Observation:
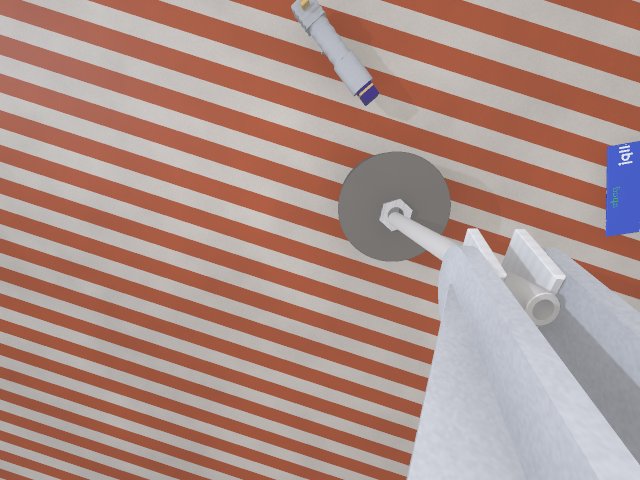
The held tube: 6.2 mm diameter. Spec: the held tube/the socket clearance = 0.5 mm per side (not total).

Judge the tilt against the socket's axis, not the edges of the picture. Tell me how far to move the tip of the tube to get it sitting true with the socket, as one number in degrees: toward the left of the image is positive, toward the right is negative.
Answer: -7.8°
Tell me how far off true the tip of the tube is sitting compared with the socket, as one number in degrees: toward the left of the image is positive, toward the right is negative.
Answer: 7.8°
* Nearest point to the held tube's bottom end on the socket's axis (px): (398, 217)
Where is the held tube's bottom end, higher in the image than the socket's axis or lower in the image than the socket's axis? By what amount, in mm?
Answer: Lower, 0.5 mm
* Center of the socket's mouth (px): (395, 215)
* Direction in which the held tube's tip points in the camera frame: [-0.05, -0.23, 0.97]
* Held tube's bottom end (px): (395, 219)
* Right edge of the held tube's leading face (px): (401, 218)
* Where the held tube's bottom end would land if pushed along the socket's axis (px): (392, 216)
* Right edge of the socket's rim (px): (403, 215)
